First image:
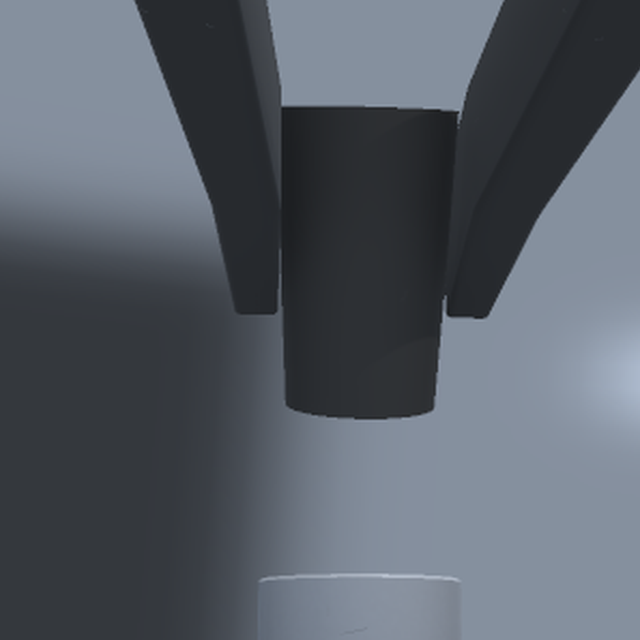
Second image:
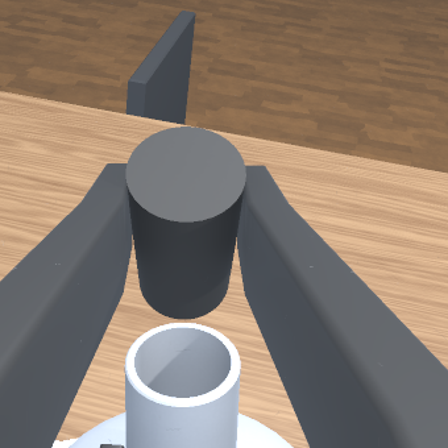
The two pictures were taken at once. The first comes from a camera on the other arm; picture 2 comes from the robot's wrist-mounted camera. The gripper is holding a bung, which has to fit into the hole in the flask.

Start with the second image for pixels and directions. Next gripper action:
Tilt the bung's rear end 21 deg away from the viewer, pivoting on its tip. Then guide it straight in.
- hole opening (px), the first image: (359, 579)
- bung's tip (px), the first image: (359, 404)
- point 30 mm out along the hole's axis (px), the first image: (359, 337)
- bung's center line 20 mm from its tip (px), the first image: (364, 238)
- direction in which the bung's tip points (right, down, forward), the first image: [-0.03, 0.95, 0.30]
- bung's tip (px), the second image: (184, 278)
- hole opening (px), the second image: (182, 360)
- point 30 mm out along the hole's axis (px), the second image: (184, 243)
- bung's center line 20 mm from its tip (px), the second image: (185, 220)
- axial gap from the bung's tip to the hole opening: 21.6 mm
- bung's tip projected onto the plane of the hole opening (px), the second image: (182, 361)
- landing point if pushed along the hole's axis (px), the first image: (359, 579)
